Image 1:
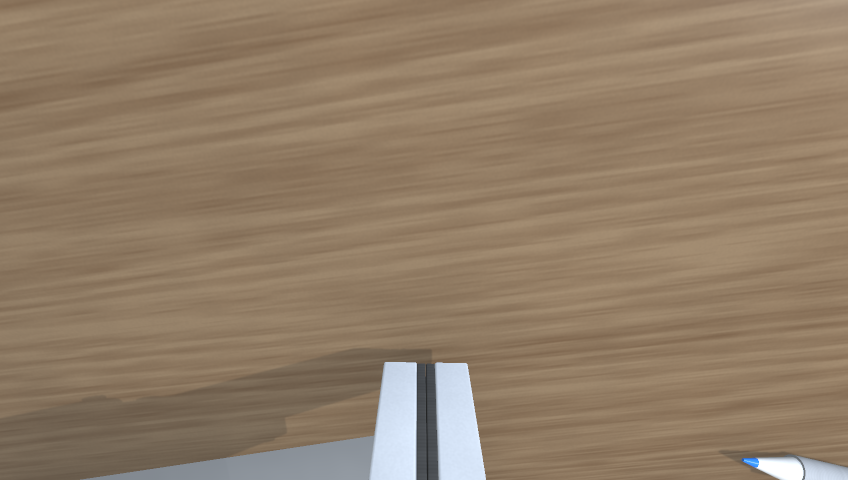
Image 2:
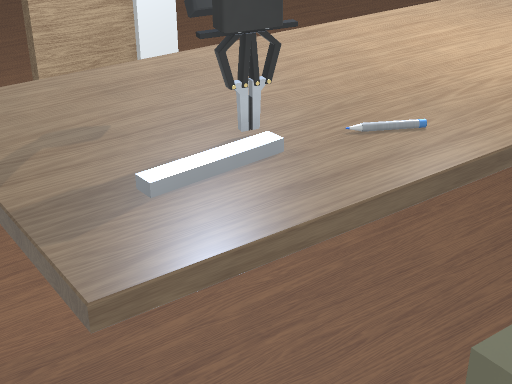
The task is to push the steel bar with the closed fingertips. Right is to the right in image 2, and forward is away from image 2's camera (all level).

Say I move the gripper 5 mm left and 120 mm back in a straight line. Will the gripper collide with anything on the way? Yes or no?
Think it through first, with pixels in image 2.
Path of the gripper's tip: [248, 128] to [243, 171]
Height above the table: 10 mm to 10 mm
After 36 mm, a finger hits the steel bar at [258, 134].
Answer: Yes
